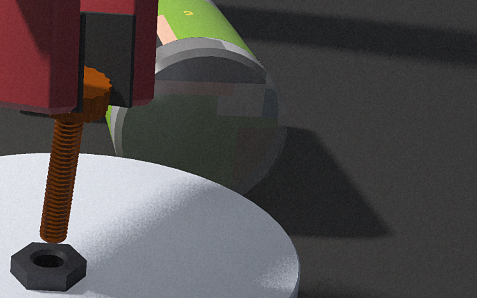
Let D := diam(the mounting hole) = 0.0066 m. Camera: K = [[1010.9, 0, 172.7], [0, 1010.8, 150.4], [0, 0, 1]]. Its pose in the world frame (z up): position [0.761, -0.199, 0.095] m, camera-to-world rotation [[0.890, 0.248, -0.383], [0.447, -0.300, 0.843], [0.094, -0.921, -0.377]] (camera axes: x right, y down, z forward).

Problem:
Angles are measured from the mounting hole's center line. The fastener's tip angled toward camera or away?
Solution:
away

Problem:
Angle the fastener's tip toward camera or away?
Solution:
toward

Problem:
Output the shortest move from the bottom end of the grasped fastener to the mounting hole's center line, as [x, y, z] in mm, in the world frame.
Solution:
[-0.8, 0.2, 0.0]

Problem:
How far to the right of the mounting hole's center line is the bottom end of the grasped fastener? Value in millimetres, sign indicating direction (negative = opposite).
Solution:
0.6

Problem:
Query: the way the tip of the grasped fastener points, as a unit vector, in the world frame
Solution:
[-0.14, 0.10, -0.98]

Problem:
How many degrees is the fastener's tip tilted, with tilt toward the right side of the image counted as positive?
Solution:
-4°

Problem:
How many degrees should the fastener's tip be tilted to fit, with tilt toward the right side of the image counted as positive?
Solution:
4°
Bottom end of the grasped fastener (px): [52, 236]
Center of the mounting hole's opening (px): [49, 258]
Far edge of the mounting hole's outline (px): [49, 251]
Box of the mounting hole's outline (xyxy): [33, 251, 64, 265]
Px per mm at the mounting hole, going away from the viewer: 2.2
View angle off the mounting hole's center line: 61 degrees
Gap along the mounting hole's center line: 5.8 mm
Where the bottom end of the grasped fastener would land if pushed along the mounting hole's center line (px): [51, 259]
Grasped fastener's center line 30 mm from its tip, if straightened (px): [60, 105]
